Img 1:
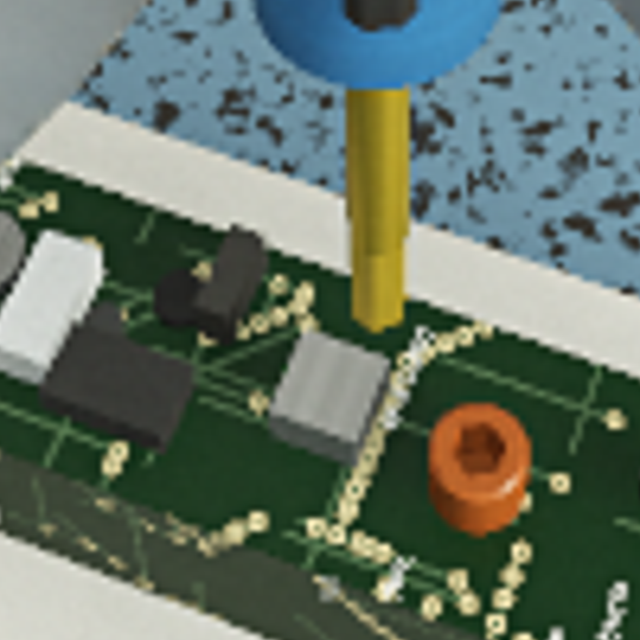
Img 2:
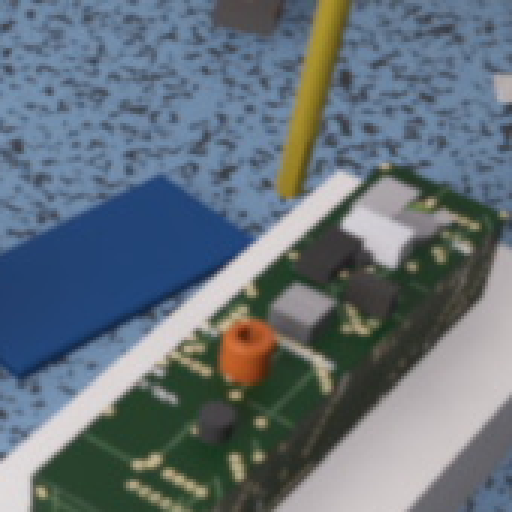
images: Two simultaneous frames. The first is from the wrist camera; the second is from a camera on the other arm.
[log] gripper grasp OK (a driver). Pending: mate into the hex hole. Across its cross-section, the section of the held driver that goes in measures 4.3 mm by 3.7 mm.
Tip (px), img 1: (378, 306)
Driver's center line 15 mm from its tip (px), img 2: (310, 100)
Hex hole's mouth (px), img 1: (478, 449)
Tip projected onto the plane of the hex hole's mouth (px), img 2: (267, 305)
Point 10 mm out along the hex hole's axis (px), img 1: (480, 389)
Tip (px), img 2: (288, 191)
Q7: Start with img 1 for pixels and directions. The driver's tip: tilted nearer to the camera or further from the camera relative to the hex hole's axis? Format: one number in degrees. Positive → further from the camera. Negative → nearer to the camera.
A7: -3
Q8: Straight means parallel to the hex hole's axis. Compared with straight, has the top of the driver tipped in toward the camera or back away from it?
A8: It has tipped 3 degrees back away from the camera.
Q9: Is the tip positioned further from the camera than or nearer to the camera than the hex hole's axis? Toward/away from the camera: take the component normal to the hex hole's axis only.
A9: Further
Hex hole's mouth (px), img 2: (250, 335)
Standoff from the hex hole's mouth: 20.8 mm
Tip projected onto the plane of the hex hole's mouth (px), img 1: (381, 436)
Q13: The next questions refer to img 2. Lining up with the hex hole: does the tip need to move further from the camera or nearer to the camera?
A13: Nearer
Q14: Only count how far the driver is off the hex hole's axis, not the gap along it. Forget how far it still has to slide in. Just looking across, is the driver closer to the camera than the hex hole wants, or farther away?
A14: farther away
